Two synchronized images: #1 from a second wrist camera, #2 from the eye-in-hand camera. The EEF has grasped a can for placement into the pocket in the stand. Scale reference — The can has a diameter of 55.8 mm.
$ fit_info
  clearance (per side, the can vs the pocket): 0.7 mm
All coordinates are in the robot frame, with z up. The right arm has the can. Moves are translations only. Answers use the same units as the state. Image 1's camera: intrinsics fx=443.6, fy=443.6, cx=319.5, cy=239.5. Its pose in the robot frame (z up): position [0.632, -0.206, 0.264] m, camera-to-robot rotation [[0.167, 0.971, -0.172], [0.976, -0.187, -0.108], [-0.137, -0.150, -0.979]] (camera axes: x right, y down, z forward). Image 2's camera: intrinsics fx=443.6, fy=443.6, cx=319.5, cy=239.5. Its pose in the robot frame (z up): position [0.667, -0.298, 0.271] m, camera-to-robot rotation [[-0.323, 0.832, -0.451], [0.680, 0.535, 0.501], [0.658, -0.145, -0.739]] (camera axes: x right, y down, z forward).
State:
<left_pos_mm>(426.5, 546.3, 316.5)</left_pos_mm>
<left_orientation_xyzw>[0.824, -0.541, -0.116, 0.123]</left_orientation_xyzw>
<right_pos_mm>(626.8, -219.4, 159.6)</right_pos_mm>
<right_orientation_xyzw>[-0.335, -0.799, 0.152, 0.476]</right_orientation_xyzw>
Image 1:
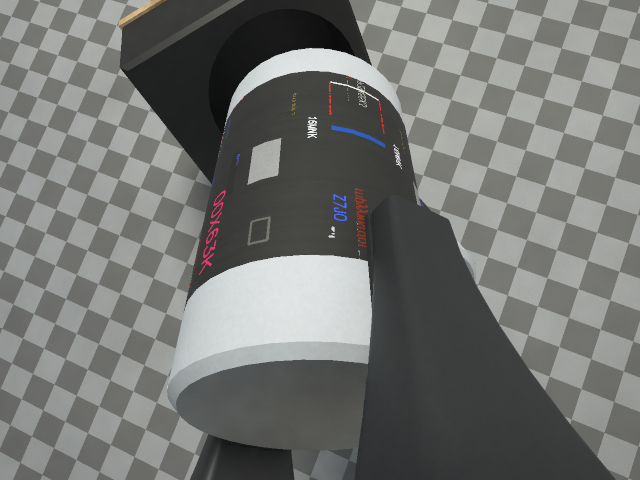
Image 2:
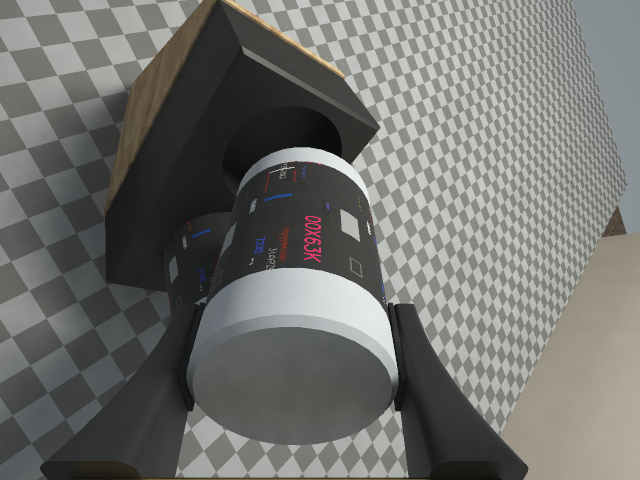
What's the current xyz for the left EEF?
(426.5, 546.3, 316.5)
